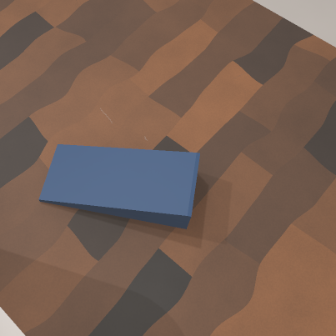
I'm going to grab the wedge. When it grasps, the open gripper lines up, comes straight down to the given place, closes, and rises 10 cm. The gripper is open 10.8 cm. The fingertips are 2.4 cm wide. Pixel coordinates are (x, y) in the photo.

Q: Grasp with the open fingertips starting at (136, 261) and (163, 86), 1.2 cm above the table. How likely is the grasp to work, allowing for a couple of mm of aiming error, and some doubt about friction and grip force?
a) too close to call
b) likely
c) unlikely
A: b
